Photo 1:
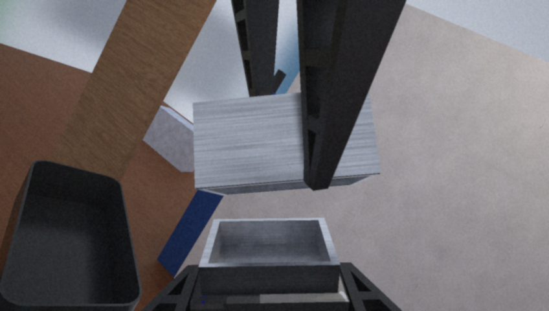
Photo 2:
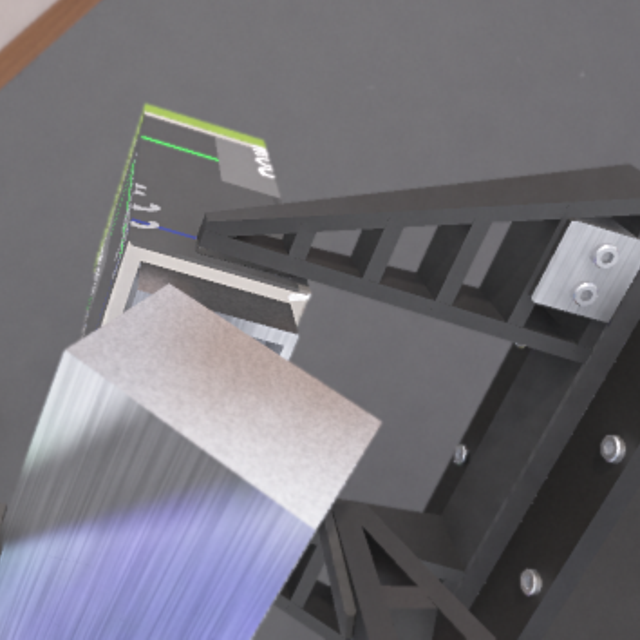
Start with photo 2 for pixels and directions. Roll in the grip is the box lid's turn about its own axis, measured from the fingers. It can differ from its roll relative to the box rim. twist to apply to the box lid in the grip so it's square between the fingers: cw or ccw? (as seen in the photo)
ccw
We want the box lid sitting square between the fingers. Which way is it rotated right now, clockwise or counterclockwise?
Right now it's rotated clockwise, by 21°.
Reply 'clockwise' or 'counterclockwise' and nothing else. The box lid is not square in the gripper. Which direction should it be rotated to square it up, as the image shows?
counterclockwise
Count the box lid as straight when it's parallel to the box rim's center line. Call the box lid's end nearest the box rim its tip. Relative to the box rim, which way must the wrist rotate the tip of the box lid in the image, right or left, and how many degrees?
Left, 29 degrees
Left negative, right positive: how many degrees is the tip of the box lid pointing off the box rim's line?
29°
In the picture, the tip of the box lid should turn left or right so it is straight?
left
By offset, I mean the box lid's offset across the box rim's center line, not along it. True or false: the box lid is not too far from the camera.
True
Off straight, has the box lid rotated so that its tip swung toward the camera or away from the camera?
Away from the camera
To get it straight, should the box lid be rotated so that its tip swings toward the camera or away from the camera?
Toward the camera
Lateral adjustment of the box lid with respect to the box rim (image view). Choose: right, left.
Left
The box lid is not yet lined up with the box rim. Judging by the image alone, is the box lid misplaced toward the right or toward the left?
Toward the right
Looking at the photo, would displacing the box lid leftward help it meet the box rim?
Yes
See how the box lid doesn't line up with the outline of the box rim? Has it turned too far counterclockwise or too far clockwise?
clockwise
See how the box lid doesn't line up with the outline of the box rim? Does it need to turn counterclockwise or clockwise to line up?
counterclockwise
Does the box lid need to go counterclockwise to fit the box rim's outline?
Yes
